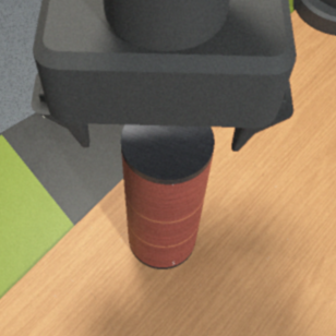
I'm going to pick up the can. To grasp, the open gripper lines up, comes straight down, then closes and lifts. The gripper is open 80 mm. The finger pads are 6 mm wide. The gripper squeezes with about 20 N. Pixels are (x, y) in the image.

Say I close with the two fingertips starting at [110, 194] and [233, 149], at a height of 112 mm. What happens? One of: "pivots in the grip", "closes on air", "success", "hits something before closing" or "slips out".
success
